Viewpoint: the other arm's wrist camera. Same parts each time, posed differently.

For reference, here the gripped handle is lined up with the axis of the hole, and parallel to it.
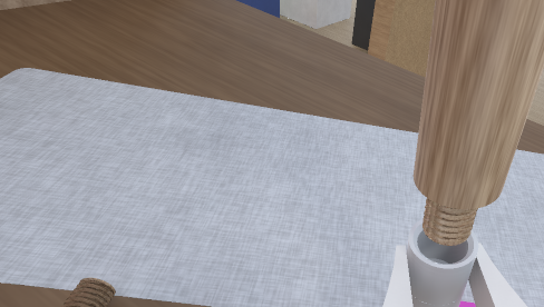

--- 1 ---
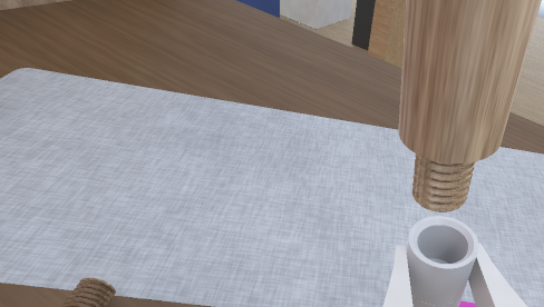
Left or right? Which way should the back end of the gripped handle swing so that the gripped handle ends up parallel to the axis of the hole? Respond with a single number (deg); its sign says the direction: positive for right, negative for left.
1
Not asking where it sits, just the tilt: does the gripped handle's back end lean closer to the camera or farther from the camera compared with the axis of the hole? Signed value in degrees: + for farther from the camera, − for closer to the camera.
-1
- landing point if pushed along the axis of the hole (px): [429, 245]

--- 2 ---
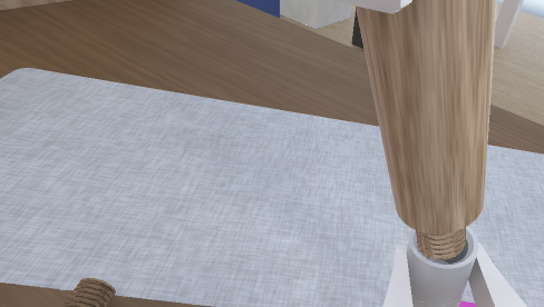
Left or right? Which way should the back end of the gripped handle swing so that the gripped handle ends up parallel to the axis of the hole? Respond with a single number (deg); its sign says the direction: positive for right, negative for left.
9
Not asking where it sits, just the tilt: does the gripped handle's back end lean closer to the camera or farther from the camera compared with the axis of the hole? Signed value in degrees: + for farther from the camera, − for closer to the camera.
-8
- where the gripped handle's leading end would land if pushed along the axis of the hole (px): [440, 244]

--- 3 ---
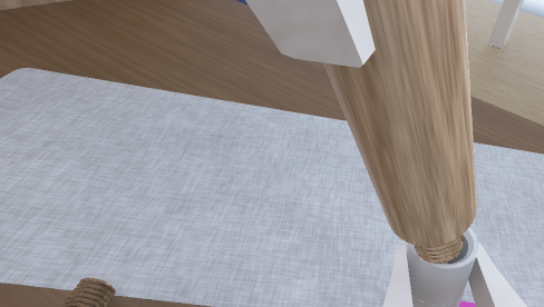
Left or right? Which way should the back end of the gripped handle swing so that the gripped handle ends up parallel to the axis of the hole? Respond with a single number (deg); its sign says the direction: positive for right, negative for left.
12
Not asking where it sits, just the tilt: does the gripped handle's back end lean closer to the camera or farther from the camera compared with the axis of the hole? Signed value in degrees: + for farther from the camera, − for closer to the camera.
-15
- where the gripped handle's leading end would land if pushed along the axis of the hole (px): [437, 247]

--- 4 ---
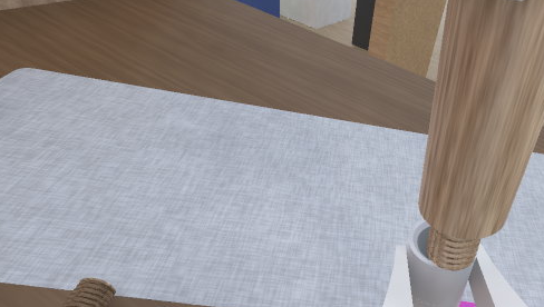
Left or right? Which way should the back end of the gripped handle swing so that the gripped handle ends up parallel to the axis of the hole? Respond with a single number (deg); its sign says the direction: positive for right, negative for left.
0
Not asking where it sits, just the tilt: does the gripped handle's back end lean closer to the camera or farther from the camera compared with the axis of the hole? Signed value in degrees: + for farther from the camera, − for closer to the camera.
0
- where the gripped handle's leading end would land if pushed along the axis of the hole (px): [450, 252]

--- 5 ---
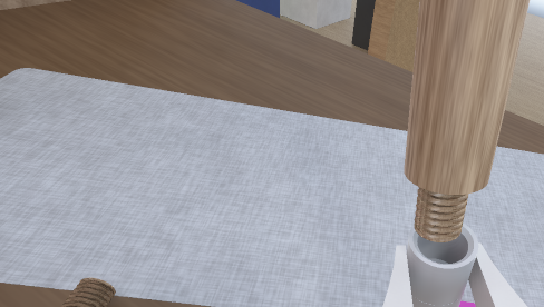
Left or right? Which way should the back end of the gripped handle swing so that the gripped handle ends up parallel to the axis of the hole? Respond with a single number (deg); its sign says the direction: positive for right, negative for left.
2
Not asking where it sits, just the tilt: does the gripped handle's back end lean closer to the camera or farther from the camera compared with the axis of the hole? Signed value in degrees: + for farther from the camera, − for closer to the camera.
11
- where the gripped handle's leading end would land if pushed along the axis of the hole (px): [435, 236]

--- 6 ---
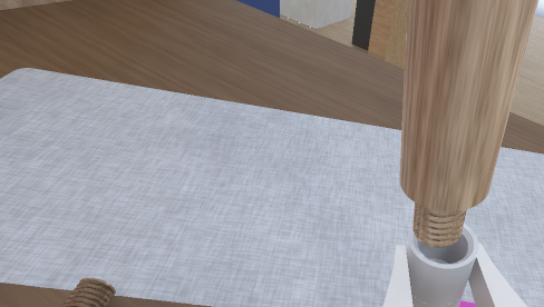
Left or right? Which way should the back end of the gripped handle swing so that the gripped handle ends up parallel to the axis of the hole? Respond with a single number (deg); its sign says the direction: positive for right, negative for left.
2
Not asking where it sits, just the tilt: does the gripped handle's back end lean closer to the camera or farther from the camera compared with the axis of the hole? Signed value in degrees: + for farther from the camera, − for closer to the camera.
-1
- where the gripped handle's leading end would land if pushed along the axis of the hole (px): [434, 242]

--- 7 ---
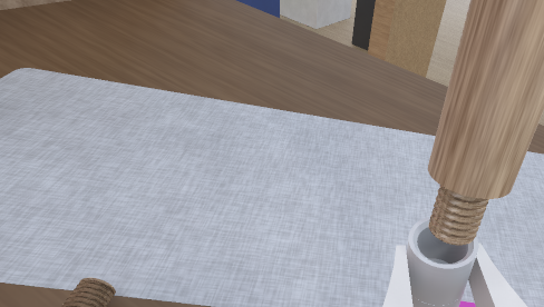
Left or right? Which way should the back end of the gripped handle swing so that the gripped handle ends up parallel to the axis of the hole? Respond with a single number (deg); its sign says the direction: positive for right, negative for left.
-4
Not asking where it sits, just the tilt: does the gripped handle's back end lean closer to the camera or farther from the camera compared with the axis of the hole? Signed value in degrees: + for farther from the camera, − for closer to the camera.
12
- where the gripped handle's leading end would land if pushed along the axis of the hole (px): [449, 239]
